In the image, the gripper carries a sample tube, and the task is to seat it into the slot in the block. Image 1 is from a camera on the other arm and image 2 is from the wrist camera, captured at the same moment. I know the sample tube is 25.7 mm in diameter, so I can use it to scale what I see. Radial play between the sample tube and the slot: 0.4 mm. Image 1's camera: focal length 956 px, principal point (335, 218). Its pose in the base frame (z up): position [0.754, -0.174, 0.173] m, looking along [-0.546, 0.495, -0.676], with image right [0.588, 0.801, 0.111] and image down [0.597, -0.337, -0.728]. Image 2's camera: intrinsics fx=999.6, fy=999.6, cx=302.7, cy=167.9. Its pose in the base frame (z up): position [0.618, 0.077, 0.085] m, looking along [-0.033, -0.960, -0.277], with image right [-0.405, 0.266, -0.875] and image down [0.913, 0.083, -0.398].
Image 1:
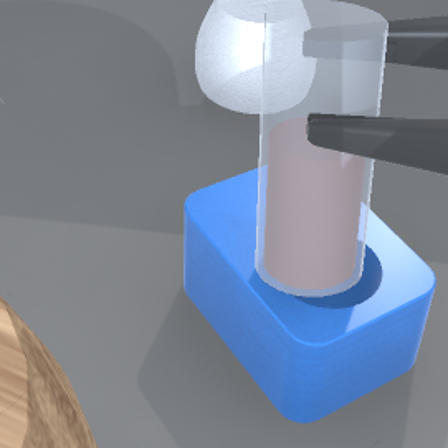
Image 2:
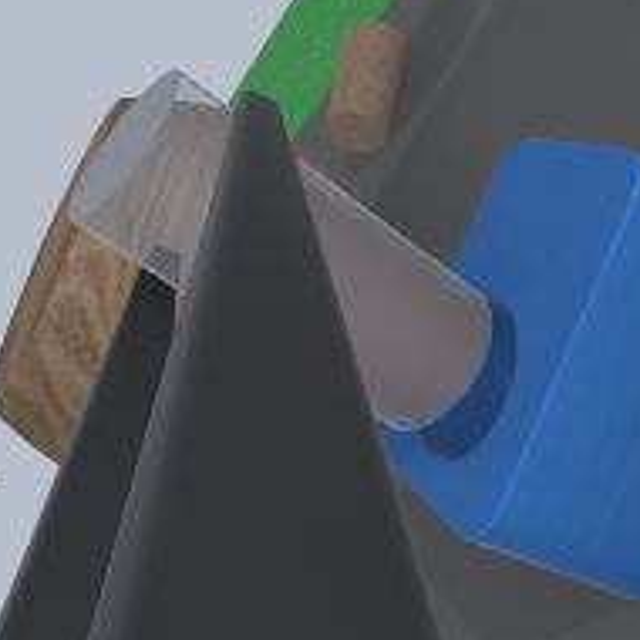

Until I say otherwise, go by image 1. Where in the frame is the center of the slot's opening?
(328, 268)
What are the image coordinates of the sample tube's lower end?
(308, 268)
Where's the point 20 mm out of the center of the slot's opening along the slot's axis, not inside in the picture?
(338, 207)
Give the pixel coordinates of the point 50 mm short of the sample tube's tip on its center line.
(322, 73)
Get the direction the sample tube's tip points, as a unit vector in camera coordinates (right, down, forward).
[-0.07, 0.86, 0.51]
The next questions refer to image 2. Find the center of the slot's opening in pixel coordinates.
(465, 378)
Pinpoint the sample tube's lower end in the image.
(436, 360)
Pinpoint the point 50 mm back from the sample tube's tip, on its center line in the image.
(191, 190)
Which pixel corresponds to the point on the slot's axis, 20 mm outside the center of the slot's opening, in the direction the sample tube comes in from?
(355, 333)
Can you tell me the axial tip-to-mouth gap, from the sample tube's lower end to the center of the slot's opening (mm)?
3 mm
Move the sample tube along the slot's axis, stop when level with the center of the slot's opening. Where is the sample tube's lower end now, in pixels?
(450, 365)
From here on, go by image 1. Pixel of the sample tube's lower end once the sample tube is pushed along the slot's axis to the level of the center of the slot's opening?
(307, 276)
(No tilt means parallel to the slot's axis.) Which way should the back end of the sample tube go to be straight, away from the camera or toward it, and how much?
Toward the camera, 11.9 degrees.
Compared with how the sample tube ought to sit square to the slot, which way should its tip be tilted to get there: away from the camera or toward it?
Away from the camera
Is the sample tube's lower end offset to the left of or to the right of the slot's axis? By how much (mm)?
Left, 5 mm
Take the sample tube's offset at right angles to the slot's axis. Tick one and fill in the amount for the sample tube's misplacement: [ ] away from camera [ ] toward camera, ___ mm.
Toward camera, 4 mm
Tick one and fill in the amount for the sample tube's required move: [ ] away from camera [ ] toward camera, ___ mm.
Away from camera, 4 mm
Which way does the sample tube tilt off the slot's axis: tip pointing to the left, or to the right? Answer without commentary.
Right
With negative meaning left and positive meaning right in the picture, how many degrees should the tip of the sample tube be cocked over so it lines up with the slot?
-3.2°
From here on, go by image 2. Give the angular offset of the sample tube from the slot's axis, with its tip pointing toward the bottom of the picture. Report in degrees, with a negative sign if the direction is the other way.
10.4
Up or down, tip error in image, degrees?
Down 10.4°
